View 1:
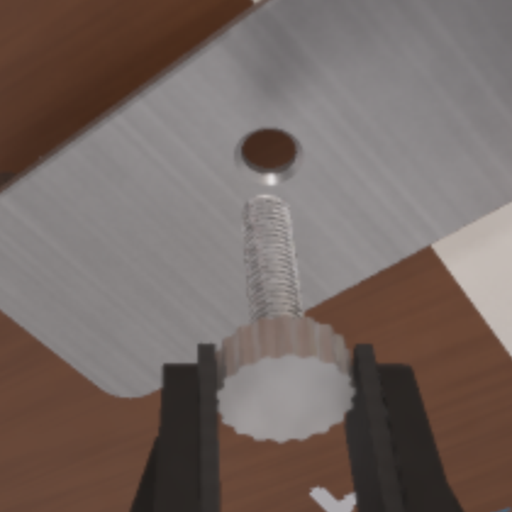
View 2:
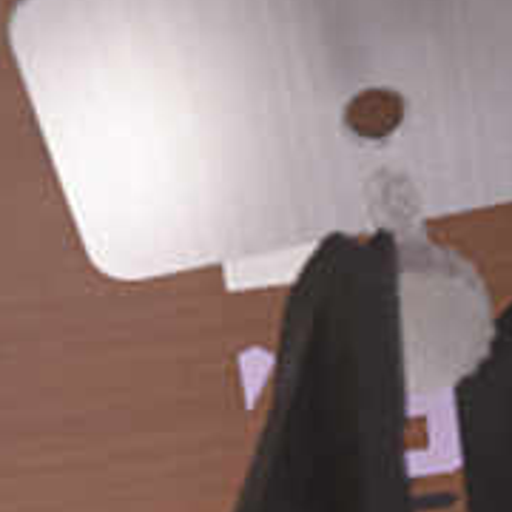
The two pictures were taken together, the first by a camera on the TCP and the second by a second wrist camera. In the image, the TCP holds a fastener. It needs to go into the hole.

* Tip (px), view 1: (265, 211)
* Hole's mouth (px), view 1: (268, 156)
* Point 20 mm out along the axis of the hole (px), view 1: (264, 283)
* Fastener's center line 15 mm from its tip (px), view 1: (277, 323)
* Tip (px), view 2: (388, 187)
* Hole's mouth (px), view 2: (376, 118)
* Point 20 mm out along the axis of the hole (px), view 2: (410, 234)
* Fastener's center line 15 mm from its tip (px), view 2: (406, 273)
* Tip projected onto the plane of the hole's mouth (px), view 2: (371, 128)
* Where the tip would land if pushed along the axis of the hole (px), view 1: (268, 146)

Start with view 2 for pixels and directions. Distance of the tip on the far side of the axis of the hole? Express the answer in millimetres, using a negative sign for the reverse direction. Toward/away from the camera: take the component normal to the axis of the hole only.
1

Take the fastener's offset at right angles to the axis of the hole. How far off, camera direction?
1 mm too far from the camera.

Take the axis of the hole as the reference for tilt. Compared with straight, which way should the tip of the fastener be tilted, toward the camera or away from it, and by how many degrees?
Toward the camera, 6°

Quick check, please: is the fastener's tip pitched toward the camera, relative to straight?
No

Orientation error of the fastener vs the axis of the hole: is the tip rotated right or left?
Right

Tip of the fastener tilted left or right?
Right

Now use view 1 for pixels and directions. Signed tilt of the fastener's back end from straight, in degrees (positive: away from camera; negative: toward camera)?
+3°

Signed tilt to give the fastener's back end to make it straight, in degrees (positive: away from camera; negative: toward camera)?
-3°
